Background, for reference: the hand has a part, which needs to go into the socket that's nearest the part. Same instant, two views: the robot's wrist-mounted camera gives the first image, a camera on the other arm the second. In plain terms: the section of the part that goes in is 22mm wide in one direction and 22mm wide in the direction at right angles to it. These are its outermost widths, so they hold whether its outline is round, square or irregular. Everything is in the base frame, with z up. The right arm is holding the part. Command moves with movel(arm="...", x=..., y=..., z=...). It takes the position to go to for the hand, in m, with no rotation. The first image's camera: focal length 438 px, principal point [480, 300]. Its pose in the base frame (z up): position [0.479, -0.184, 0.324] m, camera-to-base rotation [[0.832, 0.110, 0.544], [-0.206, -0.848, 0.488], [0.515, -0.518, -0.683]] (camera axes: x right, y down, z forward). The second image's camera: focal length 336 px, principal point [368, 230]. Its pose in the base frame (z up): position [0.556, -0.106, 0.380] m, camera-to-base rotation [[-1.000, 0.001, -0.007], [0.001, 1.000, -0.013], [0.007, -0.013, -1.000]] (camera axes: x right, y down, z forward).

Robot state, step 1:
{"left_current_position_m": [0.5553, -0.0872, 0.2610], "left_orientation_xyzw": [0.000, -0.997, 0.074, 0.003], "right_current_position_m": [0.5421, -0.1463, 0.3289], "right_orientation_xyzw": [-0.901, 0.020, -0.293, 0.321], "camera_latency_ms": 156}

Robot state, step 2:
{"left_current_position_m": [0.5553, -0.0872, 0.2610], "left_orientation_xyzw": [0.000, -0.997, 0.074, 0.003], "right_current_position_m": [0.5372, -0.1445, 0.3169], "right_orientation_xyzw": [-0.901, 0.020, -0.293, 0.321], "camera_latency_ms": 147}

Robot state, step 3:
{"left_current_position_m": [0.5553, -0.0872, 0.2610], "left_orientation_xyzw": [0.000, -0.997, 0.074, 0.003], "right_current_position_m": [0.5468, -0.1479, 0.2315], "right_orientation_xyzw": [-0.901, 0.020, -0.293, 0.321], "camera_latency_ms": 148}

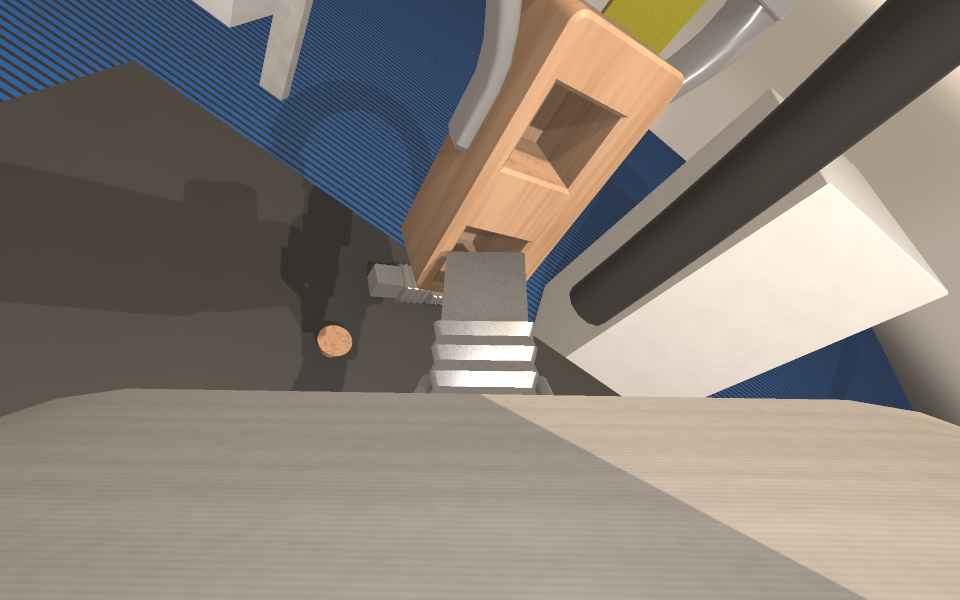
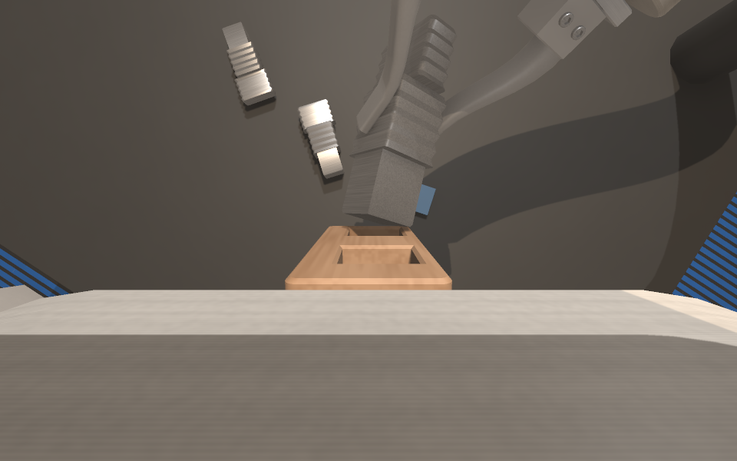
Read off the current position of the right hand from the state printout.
[0.5468, -0.1479, 0.2315]

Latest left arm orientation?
[0.000, -0.997, 0.074, 0.003]

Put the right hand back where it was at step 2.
movel(arm="right", x=0.5372, y=-0.1445, z=0.3169)

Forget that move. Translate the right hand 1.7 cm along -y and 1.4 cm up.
movel(arm="right", x=0.5468, y=-0.1649, z=0.2455)
